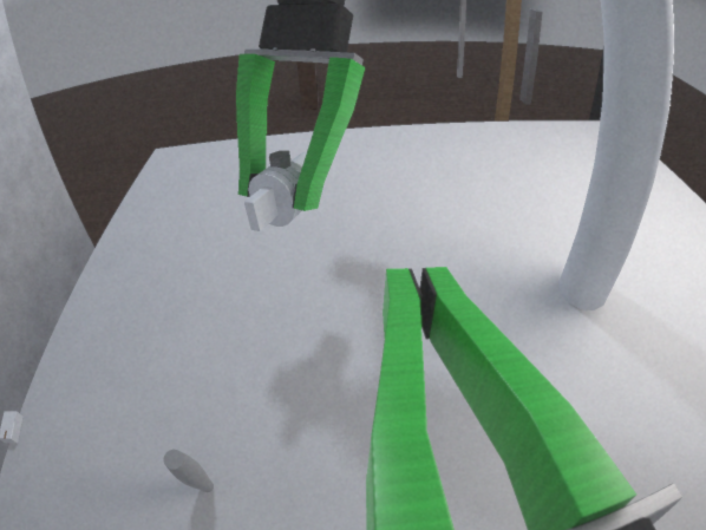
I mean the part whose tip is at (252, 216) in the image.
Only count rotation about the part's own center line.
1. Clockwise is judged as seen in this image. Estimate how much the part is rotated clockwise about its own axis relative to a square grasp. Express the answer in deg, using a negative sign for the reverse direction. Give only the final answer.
-7
